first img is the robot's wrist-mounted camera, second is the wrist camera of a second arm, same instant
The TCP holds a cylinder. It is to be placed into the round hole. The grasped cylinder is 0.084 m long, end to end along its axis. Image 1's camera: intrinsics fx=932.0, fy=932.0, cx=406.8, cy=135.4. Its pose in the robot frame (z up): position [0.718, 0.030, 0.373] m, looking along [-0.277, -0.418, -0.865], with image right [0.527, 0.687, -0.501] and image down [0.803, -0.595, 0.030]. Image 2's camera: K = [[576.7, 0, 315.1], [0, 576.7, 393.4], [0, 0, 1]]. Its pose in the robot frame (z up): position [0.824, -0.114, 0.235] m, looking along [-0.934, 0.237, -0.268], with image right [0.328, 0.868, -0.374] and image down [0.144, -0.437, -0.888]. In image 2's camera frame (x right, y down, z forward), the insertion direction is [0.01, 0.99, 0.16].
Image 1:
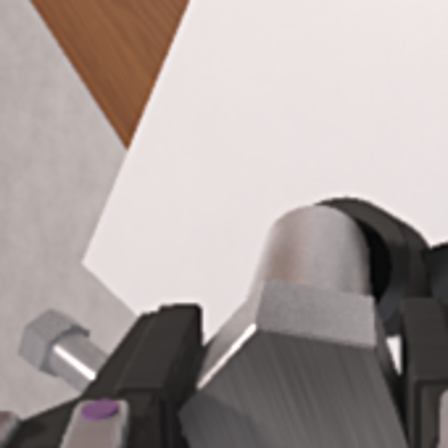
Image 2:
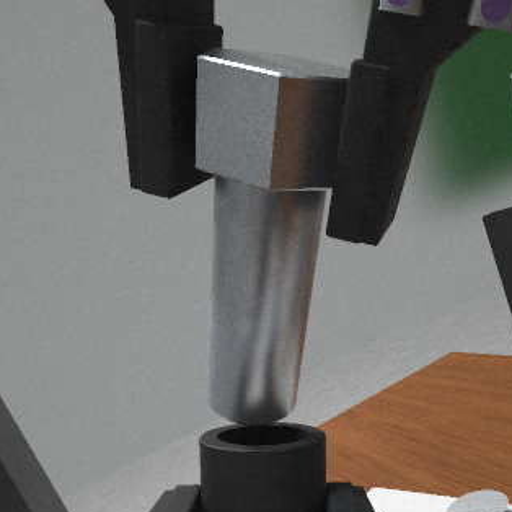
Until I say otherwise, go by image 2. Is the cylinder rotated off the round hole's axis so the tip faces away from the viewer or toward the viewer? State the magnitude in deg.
27° away

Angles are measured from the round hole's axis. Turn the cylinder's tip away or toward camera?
toward

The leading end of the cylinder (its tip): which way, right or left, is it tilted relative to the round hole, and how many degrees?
Left, 6°

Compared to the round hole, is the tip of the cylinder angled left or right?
Left.

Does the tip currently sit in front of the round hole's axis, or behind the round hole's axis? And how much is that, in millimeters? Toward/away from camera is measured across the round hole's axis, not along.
4.0 mm behind

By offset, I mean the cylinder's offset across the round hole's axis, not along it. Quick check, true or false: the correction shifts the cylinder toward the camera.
True
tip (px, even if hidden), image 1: x=314, y=254
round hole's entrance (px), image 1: x=341, y=267
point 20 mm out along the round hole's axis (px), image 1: x=317, y=261
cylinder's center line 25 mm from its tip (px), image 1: x=310, y=291
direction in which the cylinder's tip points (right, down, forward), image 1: [-0.06, -0.19, 0.98]
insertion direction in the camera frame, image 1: [0.19, 0.20, 0.96]
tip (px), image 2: x=251, y=402
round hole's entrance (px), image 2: x=263, y=434
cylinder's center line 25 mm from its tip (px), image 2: x=258, y=324
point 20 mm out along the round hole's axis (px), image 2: x=261, y=362
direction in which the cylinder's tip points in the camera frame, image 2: [-0.14, 0.81, 0.57]
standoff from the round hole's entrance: 8.3 mm
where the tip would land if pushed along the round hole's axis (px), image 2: x=251, y=431
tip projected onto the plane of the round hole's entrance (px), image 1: x=324, y=256

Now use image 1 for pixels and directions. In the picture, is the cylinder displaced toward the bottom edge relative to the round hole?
No

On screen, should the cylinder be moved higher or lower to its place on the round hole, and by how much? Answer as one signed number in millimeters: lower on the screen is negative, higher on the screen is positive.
-1.5 mm

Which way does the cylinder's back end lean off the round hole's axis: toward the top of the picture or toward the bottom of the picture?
down

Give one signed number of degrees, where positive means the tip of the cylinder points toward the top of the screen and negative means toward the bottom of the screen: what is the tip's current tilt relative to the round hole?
18
